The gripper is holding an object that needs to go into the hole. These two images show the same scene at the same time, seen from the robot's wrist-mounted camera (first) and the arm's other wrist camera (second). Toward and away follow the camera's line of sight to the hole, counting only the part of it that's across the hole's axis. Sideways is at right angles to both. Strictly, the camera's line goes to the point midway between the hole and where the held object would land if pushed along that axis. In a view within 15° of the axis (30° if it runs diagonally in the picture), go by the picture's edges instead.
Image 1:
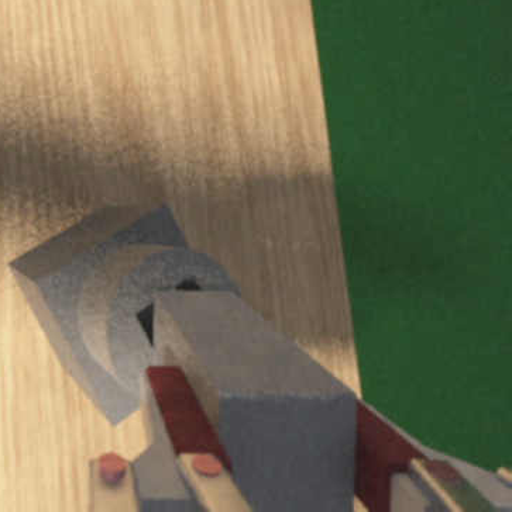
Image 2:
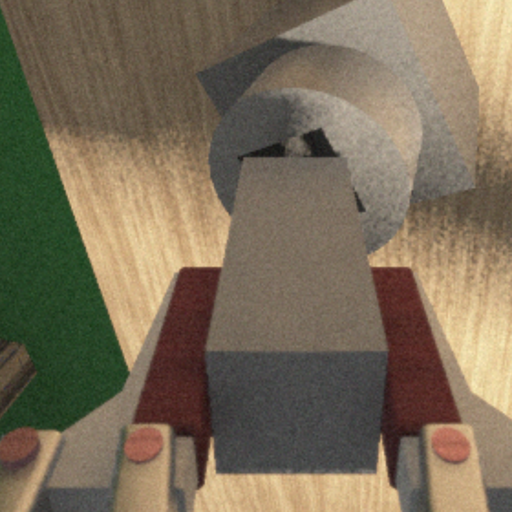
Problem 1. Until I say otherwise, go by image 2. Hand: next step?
Swing the object's back end 13° left and 14° to the far side, pivoting on its tip. Twist it 28° counterclockwise, as seen from its back end. Move the object 0.7 mm left and 0.9 mm to the near side. Then slide it straight in.

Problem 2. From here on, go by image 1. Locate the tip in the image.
(192, 328)

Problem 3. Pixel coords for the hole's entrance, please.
(182, 326)

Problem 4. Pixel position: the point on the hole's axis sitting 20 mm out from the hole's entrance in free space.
(217, 342)

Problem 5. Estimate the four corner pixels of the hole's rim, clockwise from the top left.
(134, 314), (193, 274), (227, 338), (170, 381)

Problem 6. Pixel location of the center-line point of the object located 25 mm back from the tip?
(217, 363)

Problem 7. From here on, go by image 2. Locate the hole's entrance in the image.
(301, 183)

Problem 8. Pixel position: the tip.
(294, 202)

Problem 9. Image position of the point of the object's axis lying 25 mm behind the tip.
(295, 261)

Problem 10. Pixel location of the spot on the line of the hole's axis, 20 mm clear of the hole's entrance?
(276, 231)

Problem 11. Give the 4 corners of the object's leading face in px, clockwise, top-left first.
(243, 157), (346, 157), (342, 244), (246, 244)

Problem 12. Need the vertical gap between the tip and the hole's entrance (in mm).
6.8

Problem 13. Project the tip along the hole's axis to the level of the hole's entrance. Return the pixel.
(302, 187)

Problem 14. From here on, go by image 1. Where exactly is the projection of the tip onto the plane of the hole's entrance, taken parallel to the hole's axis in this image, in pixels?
(181, 323)
